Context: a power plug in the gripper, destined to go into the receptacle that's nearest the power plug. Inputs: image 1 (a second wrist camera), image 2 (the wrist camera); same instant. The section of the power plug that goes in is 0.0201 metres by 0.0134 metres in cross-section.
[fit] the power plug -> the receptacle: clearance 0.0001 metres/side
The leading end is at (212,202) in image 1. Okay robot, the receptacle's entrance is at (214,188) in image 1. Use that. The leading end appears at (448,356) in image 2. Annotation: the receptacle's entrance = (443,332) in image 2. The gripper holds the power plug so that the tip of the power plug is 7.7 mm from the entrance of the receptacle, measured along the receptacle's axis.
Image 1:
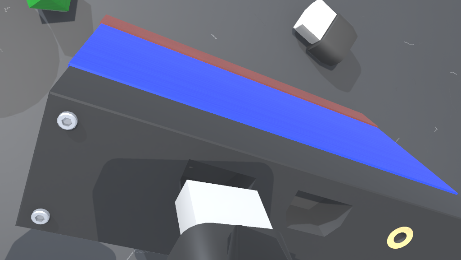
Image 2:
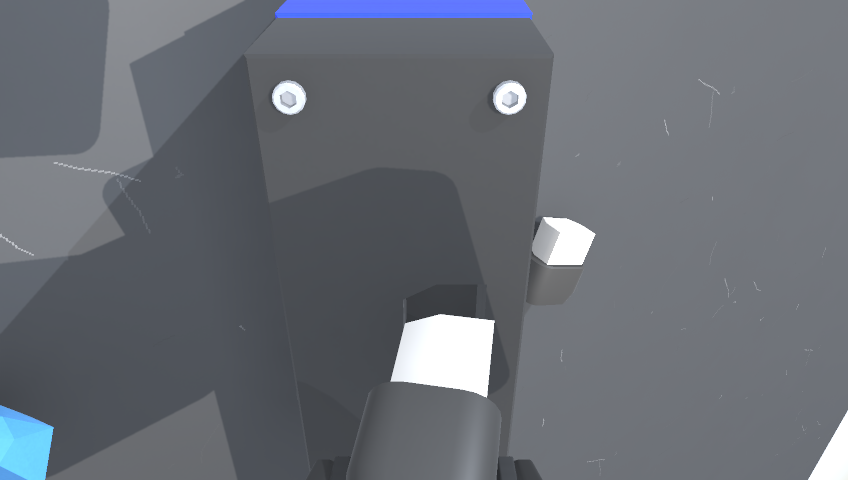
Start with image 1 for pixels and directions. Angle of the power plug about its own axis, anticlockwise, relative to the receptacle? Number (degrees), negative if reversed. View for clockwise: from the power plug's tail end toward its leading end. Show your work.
Across its leading end, its midline runs from (176,197) to (245,206)
Matched to the receptacle, that would run from (176,197) to (245,206)
So it's rolled about 0°
So: 0
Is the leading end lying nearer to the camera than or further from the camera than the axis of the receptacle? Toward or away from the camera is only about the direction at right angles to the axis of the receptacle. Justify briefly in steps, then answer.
Image 1: leading end at (212,202), receptacle at (214,188)
Image 2: leading end at (448,356), receptacle at (443,332)
Let g be the gap along the axis, d the offset away from image 1's camera, and s the offset to the right in image 1
s ≈ -1.3 mm
In image 1 it looks 3.3 mm out along the axis: 0.58 g + 0.81 d + 0.01 s = 3.3
In image 2 it looks 0.6 mm across the axis (right is positive): -0.87 d + 0.49 s = 0.6
Solving: g = 7.7 mm, d = -1.4 mm
So: Nearer
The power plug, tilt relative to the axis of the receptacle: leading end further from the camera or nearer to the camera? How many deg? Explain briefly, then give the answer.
If it were straight, the power plug would be seen about 37° from end-on
It's seen about 51° from end-on
Its tail end leans 51 - 37 = 14° further from the camera, so its leading end points nearer to the camera
So: 14° nearer
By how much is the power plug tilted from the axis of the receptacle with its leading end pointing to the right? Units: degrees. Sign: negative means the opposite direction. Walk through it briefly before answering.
Leading end at (212,202)
10 mm back along its center line: (221,234)
If it were straight, that would be at (218,228)
The difference has a component of 2.0 px to the right
At about 4.2 px/mm, that's 2.0 / 4.2 = 0.5 mm
Its tail end leans asin(0.5 / 10) = 3° that way, so its leading end points to the left
So: -3
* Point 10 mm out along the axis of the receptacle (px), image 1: (219,211)
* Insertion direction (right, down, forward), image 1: [-0.17, -0.43, 0.89]
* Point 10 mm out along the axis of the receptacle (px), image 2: (445,375)
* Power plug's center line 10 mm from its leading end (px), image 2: (438,410)
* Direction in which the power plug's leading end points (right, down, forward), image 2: [0.17, -0.66, 0.73]
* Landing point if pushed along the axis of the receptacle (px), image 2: (446,324)
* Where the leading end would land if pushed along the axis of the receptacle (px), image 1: (209,185)
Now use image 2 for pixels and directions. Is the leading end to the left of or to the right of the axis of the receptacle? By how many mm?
0.6 mm right
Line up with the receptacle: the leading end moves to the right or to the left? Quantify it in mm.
0.6 mm left
